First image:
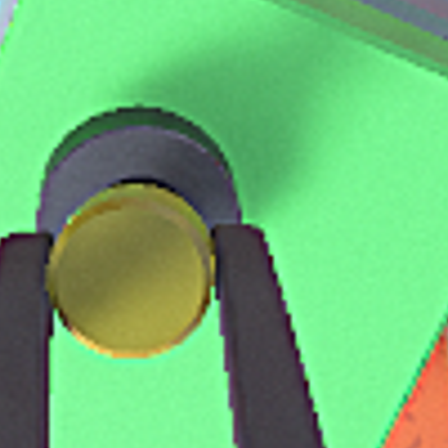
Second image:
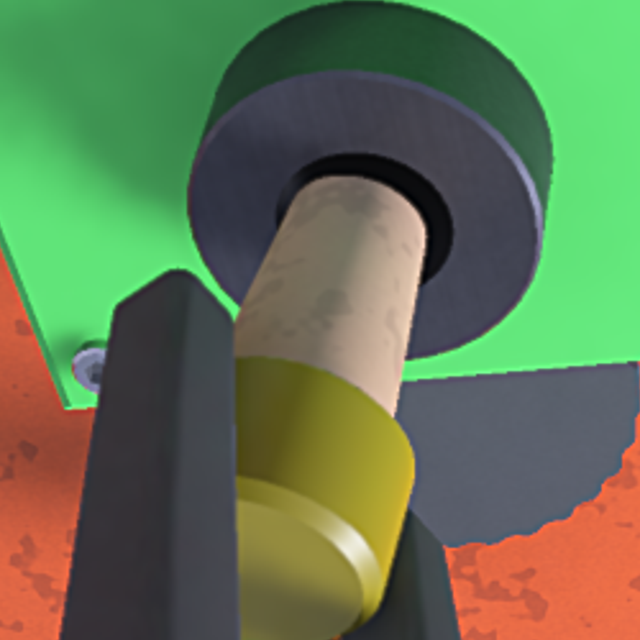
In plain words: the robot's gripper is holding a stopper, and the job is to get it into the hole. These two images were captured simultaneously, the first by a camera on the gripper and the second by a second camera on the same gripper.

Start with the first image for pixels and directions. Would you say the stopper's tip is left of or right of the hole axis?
right
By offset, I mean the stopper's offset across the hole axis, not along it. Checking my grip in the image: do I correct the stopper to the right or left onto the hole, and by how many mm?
Left, 0.7 mm
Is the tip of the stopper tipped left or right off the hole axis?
right
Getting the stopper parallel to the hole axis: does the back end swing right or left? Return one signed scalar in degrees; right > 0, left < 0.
4
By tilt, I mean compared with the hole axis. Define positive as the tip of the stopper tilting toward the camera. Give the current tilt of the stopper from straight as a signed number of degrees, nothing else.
-10
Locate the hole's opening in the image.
(140, 225)
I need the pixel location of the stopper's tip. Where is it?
(146, 228)
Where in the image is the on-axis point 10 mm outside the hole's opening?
(141, 252)
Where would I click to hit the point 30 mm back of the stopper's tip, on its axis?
(131, 277)
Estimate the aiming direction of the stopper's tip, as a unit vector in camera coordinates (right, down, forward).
[-0.11, -0.19, 0.98]
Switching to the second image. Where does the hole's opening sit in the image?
(364, 226)
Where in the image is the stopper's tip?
(358, 227)
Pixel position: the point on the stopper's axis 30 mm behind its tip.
(251, 552)
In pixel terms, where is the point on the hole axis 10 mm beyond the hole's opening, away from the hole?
(345, 311)
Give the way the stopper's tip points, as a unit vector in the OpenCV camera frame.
[0.13, -0.75, 0.65]
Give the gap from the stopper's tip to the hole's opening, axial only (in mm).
1.0 mm
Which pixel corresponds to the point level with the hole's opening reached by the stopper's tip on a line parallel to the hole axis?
(360, 218)
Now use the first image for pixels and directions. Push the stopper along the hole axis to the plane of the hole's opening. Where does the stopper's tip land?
(146, 225)
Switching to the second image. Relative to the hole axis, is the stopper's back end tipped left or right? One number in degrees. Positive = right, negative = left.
-4
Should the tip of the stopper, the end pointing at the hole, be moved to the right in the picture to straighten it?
No
